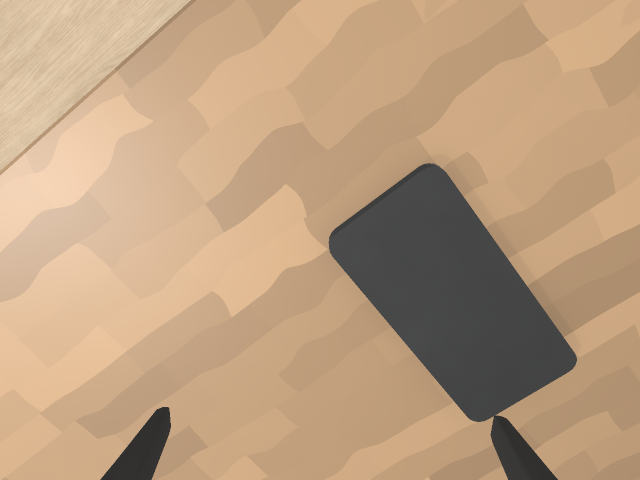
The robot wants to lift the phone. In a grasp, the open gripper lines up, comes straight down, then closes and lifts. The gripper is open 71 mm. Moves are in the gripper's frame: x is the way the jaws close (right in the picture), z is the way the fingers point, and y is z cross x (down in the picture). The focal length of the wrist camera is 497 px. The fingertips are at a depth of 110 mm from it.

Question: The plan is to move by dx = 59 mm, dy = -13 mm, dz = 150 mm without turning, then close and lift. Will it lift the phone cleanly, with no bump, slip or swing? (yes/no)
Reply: no
